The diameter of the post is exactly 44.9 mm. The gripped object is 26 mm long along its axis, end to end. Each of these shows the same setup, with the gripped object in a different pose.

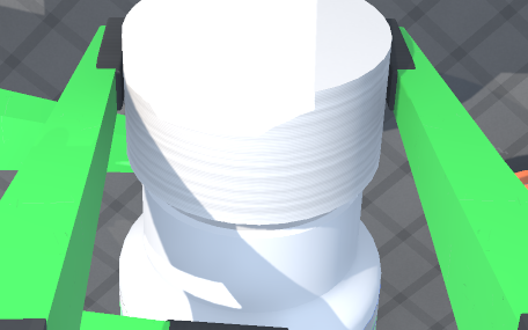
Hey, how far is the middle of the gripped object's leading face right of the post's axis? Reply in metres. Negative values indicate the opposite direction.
0.000
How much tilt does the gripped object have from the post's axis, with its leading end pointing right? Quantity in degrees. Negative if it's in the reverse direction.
0.0
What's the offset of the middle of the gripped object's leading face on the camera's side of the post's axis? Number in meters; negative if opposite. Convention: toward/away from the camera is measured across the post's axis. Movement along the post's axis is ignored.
0.000

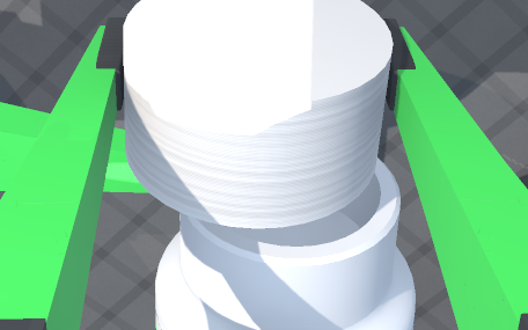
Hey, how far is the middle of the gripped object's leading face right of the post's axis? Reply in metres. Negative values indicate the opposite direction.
-0.008
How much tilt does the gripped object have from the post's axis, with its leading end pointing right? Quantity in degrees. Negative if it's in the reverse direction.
-1.6
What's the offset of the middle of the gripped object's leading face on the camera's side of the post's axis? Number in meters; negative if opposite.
-0.001

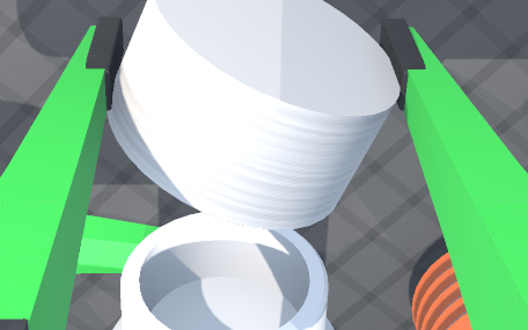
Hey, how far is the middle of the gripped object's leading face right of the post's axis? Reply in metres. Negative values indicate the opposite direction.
0.000
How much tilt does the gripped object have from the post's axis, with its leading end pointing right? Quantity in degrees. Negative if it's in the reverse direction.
-21.7
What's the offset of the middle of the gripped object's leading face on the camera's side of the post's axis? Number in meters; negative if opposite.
0.000

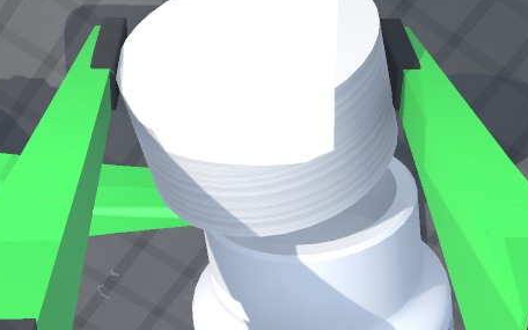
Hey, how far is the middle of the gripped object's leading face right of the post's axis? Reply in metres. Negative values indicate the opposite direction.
-0.006
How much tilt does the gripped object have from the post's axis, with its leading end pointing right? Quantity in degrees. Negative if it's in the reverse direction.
+5.6
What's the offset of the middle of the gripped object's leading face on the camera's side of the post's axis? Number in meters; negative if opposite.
0.000

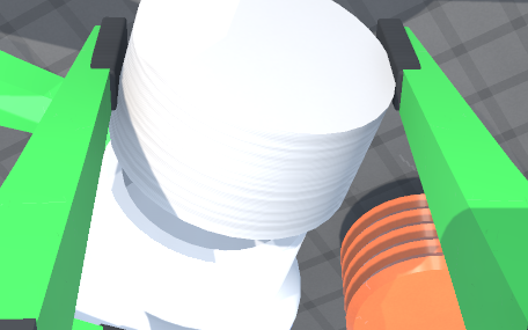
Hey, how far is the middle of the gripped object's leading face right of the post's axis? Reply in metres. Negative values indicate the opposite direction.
+0.001
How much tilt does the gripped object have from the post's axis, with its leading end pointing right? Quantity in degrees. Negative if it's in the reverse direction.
0.0
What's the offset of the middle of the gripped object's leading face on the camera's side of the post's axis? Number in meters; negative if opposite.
-0.002
